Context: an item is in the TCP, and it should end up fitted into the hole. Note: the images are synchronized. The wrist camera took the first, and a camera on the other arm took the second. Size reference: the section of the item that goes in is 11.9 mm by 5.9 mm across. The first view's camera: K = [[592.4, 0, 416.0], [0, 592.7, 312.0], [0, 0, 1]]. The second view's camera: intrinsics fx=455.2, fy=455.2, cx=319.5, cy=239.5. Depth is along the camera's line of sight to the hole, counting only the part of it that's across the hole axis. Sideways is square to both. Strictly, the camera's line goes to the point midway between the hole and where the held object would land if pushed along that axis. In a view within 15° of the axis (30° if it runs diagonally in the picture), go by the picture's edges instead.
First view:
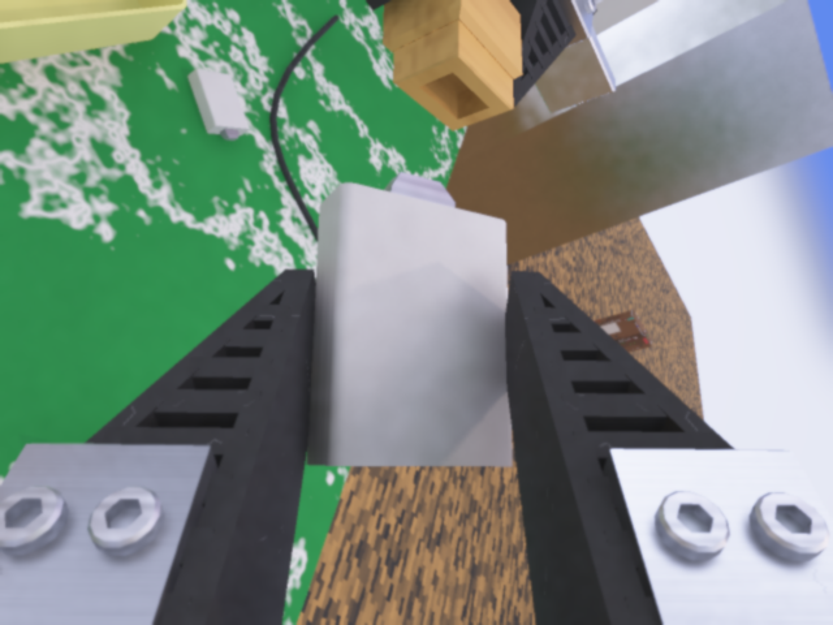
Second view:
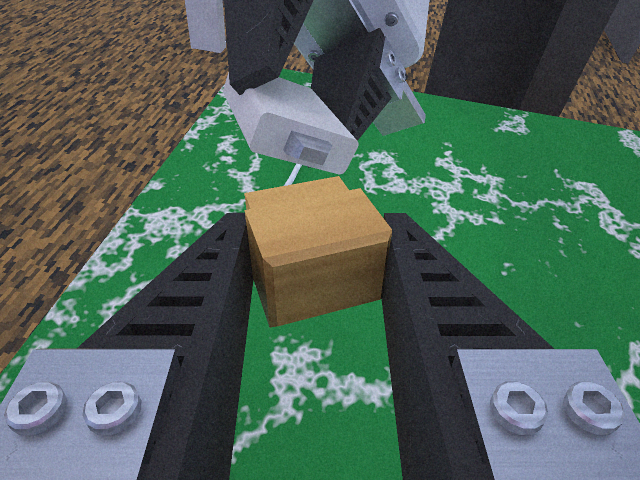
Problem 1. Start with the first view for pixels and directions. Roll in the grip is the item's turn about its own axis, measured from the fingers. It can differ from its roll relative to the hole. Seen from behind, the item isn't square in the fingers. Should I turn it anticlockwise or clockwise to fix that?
anticlockwise
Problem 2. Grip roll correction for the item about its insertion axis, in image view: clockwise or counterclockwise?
counterclockwise
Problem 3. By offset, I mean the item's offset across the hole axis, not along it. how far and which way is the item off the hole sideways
7.1 mm left
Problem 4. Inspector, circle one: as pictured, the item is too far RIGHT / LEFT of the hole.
Left
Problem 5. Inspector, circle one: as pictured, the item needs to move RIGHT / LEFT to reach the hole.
Right
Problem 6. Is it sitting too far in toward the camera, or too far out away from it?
Too far in toward the camera
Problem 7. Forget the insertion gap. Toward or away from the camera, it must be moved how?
Away from the camera
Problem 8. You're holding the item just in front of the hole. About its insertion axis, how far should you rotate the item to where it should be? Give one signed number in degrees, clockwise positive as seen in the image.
+25°
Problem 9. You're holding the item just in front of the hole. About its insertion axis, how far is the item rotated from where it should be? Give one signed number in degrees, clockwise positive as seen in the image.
-25°
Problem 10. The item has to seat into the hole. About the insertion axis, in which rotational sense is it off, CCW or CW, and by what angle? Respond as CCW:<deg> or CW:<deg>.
CCW:25
